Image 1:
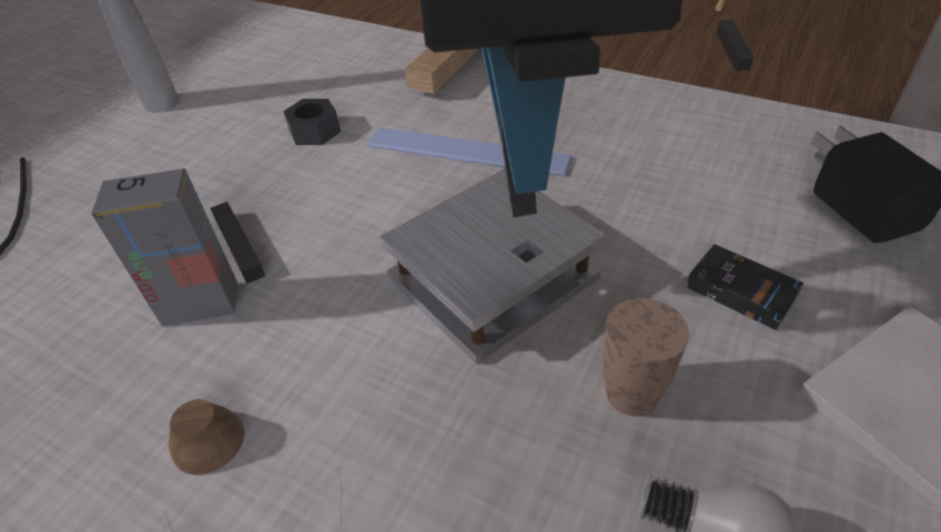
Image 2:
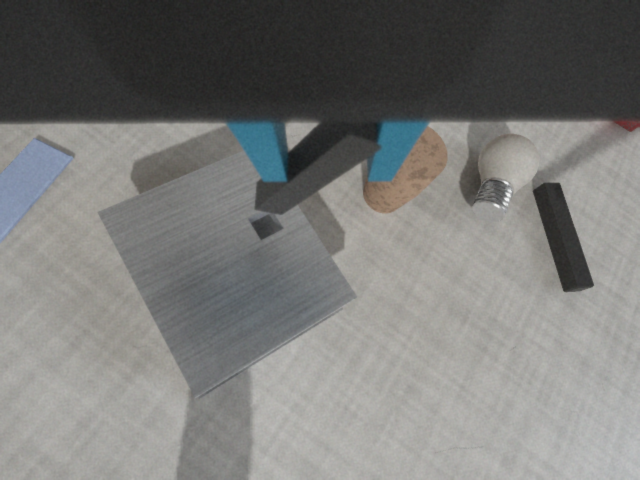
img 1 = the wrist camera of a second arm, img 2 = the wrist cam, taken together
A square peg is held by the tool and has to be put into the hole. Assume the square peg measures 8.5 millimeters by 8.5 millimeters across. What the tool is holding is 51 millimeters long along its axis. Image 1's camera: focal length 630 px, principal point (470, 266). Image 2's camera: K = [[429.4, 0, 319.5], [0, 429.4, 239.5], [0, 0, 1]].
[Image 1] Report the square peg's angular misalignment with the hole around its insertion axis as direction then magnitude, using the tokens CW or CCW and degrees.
CW 32.4
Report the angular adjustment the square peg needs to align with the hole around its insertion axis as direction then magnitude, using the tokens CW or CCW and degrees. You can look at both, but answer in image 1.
CCW 32.4
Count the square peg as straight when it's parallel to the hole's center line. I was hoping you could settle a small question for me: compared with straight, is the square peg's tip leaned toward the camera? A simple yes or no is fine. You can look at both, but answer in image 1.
No
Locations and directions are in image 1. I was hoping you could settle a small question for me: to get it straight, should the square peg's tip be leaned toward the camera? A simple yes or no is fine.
Yes
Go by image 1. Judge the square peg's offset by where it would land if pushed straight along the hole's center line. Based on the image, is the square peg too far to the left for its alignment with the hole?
Yes
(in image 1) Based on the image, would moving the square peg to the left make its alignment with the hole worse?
Yes
